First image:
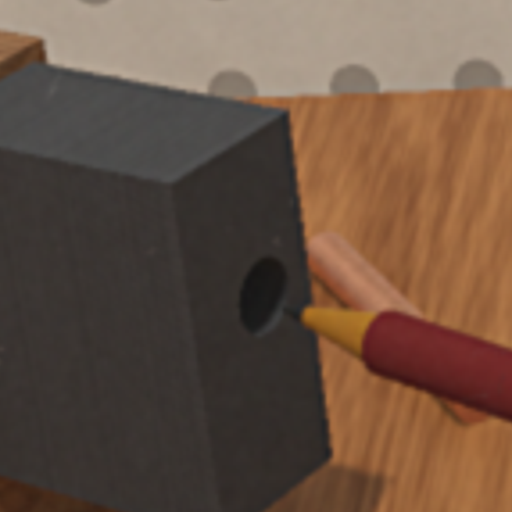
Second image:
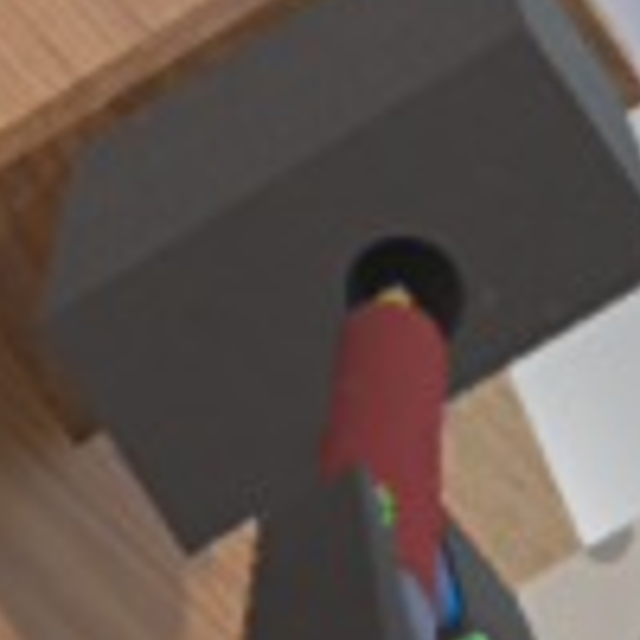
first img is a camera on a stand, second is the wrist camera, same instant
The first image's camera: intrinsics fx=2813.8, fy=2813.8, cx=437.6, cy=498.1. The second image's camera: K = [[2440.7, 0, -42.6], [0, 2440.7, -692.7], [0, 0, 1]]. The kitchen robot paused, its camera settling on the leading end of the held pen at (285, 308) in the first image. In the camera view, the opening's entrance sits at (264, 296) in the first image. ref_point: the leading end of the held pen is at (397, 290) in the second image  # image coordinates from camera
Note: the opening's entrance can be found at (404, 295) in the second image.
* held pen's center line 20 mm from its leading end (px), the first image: (380, 340)
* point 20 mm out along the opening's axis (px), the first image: (369, 321)
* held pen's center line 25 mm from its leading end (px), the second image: (388, 370)
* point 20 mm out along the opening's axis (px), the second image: (415, 383)
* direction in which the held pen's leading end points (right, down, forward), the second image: [0.20, 0.11, 0.97]
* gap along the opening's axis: 7 mm
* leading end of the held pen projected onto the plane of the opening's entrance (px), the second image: (394, 263)
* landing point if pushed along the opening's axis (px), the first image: (250, 300)
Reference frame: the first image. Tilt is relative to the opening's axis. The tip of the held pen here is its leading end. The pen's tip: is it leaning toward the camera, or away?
away
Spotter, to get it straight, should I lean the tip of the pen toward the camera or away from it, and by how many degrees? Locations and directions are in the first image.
Toward the camera, 7°
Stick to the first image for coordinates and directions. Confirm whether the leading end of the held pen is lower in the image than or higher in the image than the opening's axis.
lower
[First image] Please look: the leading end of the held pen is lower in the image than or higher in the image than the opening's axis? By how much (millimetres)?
1 mm lower
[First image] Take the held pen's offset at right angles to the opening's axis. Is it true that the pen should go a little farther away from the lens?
Yes
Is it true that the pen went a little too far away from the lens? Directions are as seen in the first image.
No
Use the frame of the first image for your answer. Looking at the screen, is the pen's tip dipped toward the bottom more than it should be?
No
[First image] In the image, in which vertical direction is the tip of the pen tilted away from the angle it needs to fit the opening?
Up
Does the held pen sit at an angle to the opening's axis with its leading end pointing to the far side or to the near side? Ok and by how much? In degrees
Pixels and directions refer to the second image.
8° to the far side
